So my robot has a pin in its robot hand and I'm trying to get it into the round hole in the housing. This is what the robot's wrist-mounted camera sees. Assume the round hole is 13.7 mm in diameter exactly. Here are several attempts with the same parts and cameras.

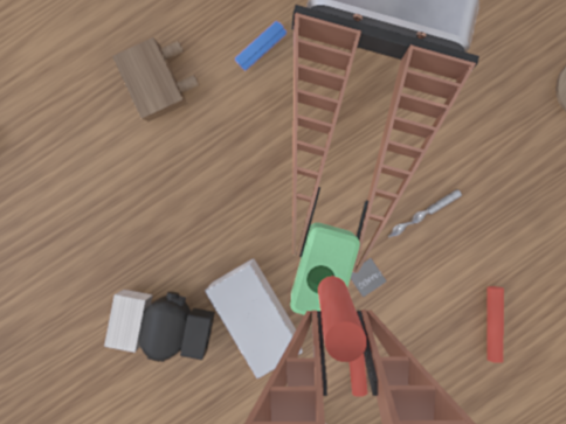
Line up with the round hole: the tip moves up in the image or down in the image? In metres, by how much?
down, 0.0032 m

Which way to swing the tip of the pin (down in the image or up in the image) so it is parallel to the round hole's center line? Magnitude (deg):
0°
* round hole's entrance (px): [321, 279]

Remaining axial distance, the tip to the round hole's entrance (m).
Hard to tell from nearly end-on: about 0.0150 to 0.0390 m. A look from the side would settle it.

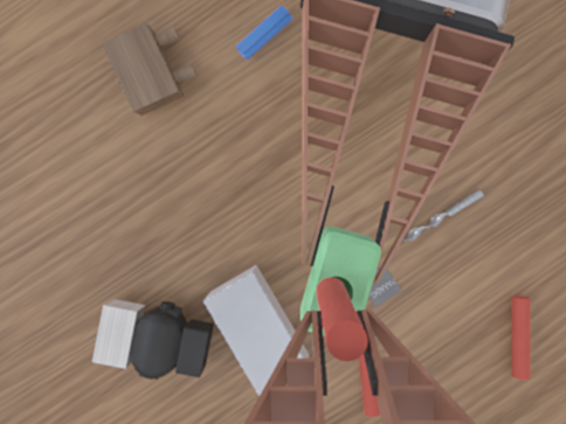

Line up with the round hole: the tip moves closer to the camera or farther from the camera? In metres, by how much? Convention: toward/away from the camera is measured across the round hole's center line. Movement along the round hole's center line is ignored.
farther, 0.0011 m

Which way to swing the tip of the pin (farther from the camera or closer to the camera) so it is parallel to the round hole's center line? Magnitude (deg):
0°
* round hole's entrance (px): [336, 293]
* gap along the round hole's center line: 0.0003 m

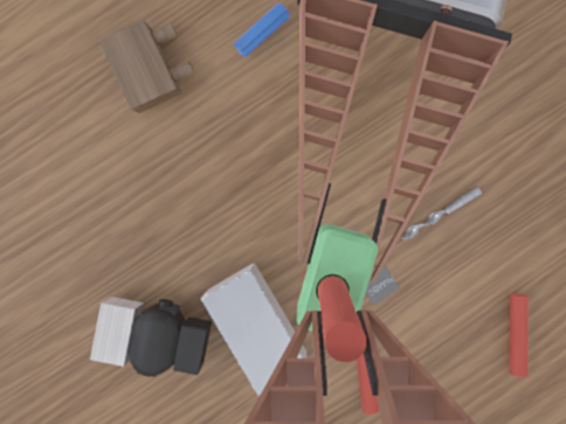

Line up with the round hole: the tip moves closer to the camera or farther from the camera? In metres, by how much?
0.0000 m

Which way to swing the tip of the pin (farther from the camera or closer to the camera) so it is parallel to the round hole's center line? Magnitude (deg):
0°
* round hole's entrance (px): [332, 290]
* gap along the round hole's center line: 0.0001 m

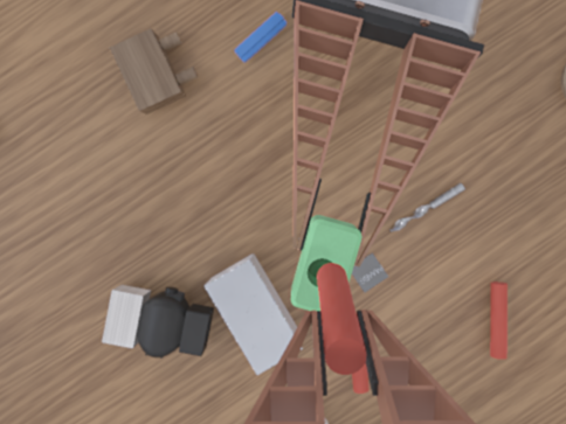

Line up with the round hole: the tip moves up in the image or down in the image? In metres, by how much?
down, 0.0048 m

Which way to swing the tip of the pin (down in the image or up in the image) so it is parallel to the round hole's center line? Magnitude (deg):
down, 11°
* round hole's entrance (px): [322, 273]

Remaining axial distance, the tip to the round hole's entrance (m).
Hard to tell from nearly end-on: about 0.0100 to 0.0340 m. A look from the side would settle it.

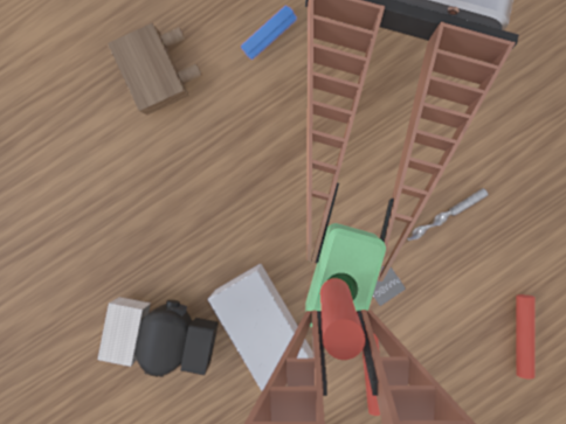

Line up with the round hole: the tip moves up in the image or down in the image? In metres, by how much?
up, 0.0011 m

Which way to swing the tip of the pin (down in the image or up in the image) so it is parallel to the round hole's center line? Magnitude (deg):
up, 1°
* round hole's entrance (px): [341, 289]

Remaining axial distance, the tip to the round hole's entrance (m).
Hard to tell from nearly end-on: about 0.0000 to 0.0080 m. A look from the side would settle it.

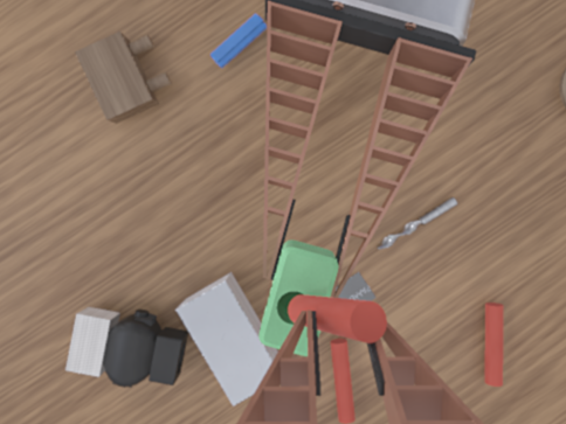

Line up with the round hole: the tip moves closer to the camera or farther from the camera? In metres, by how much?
farther, 0.0003 m

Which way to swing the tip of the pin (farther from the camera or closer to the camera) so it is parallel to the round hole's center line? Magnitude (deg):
closer, 14°
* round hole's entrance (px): [293, 307]
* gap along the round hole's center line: 0.0036 m

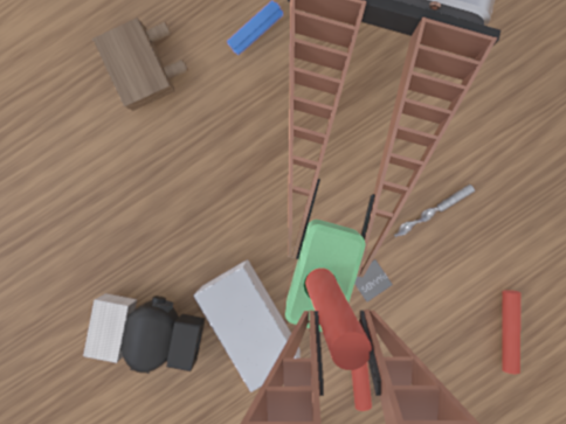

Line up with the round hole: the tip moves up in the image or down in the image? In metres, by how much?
down, 0.0018 m

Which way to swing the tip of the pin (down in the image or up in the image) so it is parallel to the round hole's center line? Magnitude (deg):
down, 7°
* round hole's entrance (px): [320, 285]

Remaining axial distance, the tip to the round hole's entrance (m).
Hard to tell from nearly end-on: about 0.0000 to 0.0080 m. A look from the side would settle it.

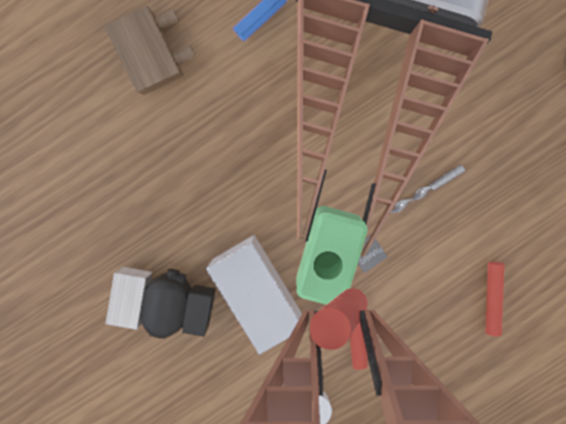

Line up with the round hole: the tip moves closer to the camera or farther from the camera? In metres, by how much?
closer, 0.0083 m

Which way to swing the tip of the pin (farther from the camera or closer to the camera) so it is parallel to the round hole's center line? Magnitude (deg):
closer, 16°
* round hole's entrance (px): [328, 265]
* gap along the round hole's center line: 0.0304 m
